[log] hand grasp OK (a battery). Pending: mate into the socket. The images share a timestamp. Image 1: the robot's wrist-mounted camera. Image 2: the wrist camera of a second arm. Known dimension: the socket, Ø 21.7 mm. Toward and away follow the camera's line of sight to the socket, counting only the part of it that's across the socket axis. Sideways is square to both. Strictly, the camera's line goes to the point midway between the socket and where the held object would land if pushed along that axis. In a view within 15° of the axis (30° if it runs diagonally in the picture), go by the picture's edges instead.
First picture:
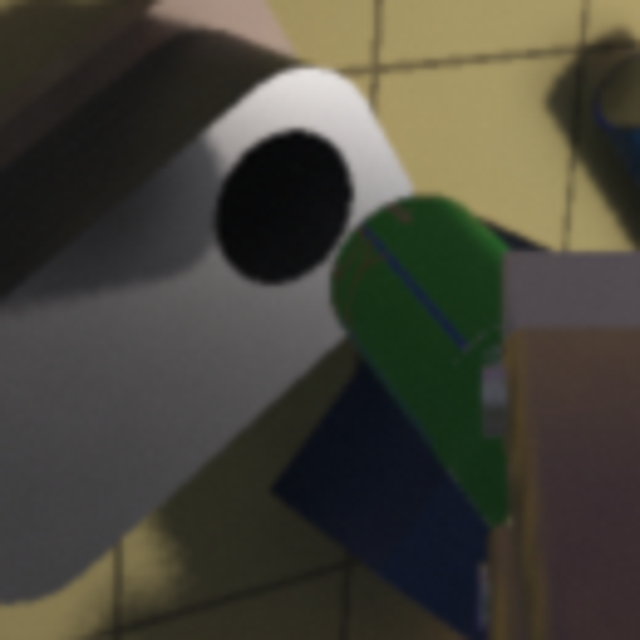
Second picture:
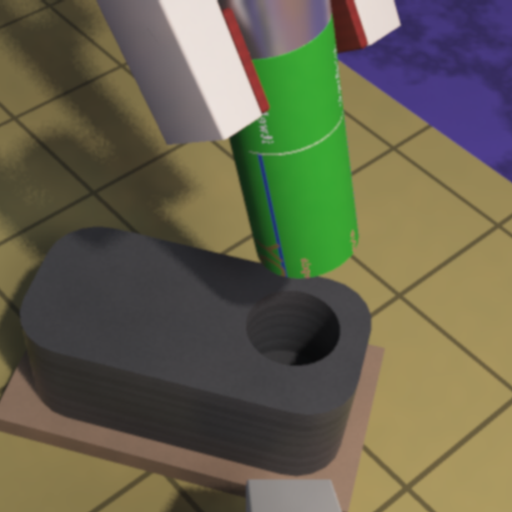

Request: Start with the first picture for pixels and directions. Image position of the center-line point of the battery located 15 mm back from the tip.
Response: (460, 331)
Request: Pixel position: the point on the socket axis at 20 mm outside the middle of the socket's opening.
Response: (370, 251)
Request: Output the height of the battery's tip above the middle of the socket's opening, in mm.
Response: 28
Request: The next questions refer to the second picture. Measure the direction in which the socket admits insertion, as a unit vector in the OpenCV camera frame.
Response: [-0.03, 0.57, 0.82]
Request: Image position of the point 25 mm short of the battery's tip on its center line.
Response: (289, 143)
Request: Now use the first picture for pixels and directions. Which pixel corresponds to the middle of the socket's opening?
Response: (285, 207)
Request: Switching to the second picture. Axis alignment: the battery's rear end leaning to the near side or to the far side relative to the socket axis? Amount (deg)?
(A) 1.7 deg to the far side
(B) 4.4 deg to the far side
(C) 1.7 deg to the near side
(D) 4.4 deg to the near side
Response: A
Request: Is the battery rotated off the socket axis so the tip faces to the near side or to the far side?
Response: near side
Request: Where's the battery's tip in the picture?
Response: (307, 242)
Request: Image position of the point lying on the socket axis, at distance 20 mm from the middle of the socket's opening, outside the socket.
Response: (302, 269)
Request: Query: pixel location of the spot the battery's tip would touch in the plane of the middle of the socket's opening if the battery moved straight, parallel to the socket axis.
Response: (293, 327)
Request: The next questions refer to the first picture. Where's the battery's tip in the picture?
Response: (409, 271)
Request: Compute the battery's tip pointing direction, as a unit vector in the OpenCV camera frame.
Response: [-0.40, -0.38, 0.84]
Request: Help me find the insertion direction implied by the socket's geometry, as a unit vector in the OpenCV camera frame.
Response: [-0.59, -0.23, 0.77]
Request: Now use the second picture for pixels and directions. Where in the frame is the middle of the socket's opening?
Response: (293, 327)
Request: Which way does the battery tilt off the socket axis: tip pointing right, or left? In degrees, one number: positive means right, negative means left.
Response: 14.2
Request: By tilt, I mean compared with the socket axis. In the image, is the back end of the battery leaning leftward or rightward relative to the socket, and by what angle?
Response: Leftward, 14.2°
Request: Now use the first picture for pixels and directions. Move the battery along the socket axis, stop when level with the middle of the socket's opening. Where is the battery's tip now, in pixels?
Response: (285, 207)
